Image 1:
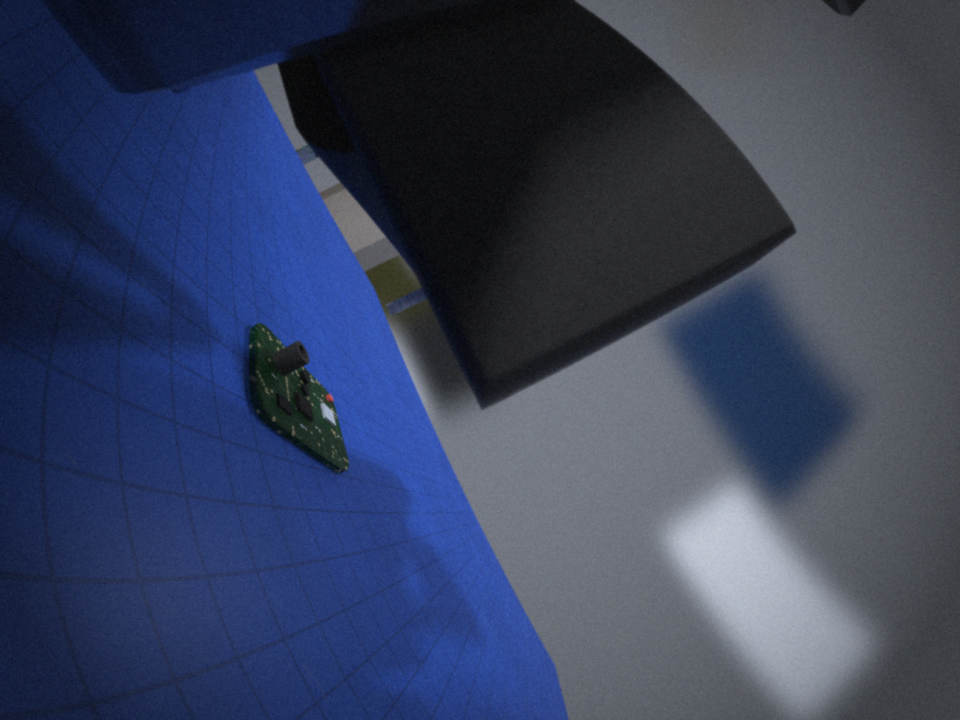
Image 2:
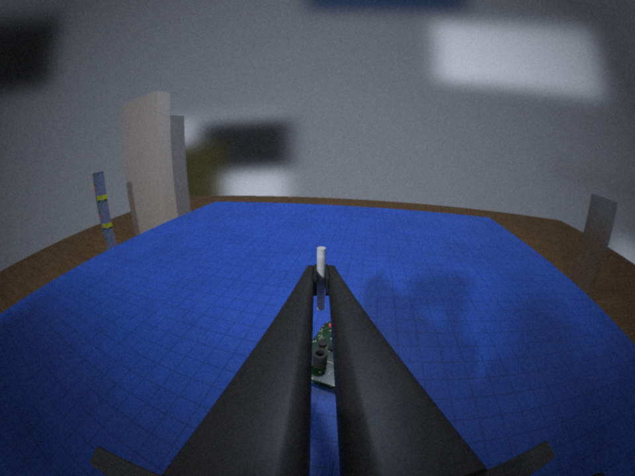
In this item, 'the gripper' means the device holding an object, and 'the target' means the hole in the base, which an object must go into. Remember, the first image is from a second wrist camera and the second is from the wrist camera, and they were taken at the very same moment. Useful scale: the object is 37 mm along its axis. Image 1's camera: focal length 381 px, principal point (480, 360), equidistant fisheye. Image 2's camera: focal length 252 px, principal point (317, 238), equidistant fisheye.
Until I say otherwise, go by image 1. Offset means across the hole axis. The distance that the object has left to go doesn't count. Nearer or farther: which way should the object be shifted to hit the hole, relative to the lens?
Nearer
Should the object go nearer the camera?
Yes
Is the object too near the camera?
No
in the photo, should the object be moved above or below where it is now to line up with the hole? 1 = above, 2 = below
1
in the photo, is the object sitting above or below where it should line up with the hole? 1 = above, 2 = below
2
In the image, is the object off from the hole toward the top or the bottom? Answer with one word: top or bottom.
bottom
